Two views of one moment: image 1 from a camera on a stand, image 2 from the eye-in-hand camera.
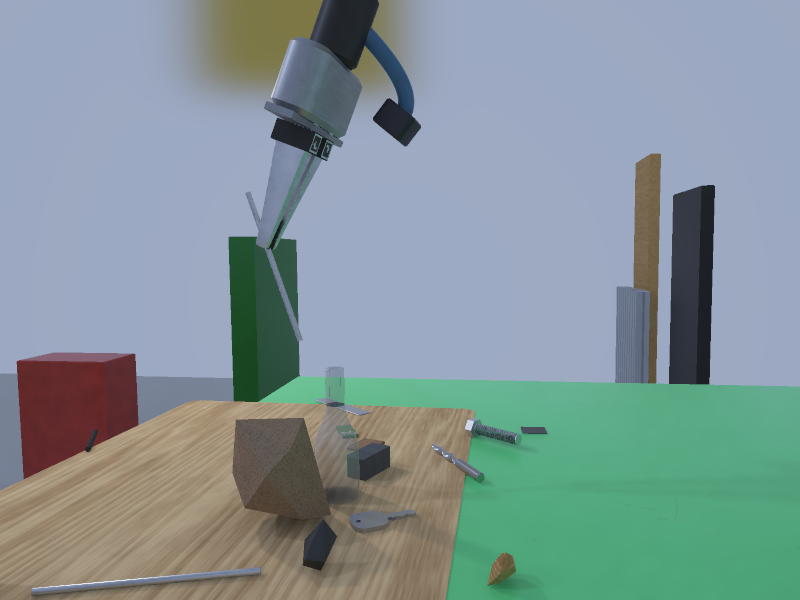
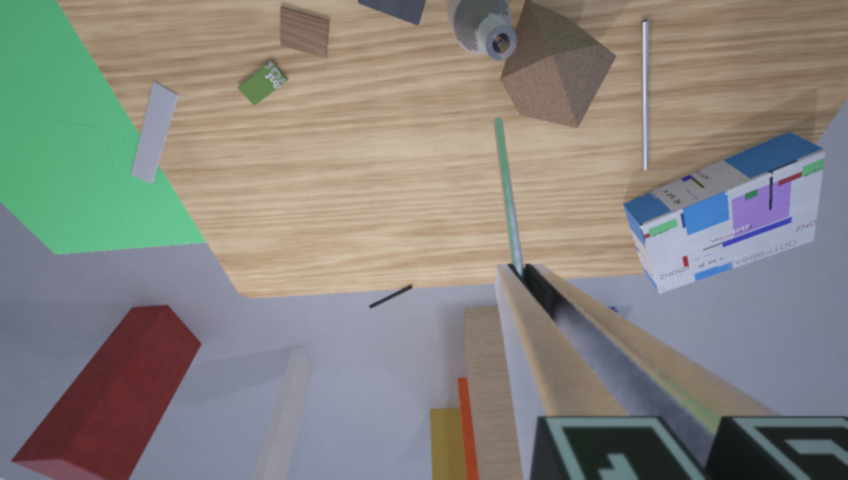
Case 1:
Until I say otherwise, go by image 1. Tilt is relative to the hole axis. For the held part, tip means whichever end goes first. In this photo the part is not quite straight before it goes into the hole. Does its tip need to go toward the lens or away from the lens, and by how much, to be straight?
Away from the lens, 9°
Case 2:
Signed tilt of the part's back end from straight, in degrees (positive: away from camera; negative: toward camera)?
+9°
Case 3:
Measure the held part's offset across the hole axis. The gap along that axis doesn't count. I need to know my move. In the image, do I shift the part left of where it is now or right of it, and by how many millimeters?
Right of it, 28 mm
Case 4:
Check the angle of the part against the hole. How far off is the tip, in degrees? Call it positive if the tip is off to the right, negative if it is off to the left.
+18°
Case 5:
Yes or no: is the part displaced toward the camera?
No
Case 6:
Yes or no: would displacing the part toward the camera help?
Yes
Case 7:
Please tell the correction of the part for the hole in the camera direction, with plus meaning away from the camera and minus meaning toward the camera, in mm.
-13 mm
